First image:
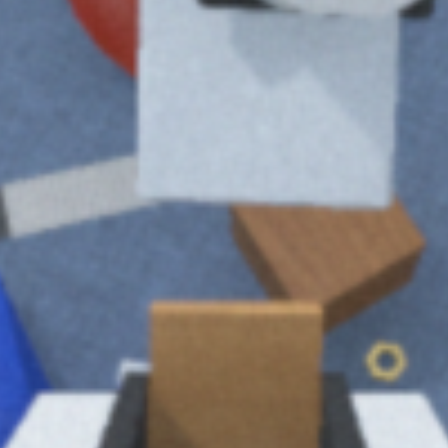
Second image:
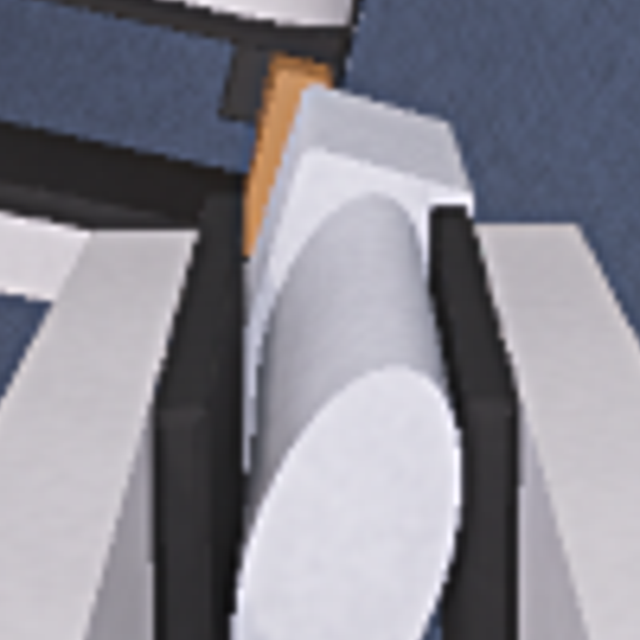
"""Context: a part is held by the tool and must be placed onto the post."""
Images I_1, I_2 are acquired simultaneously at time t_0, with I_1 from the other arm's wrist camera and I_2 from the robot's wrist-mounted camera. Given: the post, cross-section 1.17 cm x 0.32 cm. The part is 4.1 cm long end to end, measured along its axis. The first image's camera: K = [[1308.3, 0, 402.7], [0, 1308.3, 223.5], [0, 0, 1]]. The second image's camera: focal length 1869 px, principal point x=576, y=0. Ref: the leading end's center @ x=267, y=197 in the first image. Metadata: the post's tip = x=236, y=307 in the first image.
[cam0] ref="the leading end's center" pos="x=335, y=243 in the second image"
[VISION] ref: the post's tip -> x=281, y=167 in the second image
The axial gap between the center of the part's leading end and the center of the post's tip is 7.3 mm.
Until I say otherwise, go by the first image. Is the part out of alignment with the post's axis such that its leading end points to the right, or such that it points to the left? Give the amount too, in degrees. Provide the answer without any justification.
0°
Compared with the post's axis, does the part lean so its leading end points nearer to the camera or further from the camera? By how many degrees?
1° nearer
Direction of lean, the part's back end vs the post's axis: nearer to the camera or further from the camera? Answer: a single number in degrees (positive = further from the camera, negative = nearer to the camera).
1
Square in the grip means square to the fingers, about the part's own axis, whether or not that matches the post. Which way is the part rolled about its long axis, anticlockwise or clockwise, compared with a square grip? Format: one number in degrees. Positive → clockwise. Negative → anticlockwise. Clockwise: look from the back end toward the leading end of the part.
17
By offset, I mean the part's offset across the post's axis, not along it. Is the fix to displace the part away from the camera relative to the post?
No
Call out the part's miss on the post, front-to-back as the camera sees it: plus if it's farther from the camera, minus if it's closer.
+4 mm
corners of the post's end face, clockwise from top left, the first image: x=152, y=301, x=319, y=303, x=322, y=313, x=149, y=311
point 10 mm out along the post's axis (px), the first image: x=239, y=164
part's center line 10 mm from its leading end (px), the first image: x=271, y=57
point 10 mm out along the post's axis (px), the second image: x=277, y=208
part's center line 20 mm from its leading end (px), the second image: x=340, y=361
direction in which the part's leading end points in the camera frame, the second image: [-0.14, -0.15, 0.98]
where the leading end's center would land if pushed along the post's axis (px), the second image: x=335, y=211
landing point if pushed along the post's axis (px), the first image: x=265, y=296
